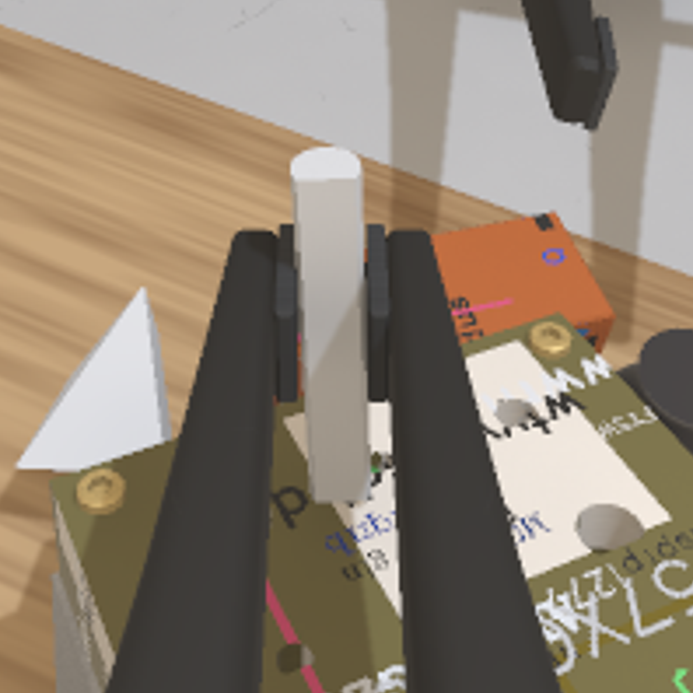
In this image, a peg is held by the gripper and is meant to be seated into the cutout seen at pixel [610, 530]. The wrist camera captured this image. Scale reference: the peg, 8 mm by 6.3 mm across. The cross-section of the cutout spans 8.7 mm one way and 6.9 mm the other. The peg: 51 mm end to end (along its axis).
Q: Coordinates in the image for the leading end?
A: (340, 487)
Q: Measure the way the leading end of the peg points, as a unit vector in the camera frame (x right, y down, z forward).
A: [0.04, 0.88, 0.48]
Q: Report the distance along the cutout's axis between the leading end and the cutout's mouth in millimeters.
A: 1.4 mm
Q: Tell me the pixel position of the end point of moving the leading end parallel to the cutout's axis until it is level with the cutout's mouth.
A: (340, 495)
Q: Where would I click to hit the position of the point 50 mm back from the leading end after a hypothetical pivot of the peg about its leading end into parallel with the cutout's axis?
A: (348, 171)
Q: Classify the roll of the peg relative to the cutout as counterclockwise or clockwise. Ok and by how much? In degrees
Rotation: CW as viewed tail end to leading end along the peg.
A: Clockwise, 25.3°
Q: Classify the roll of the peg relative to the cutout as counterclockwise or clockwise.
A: Clockwise
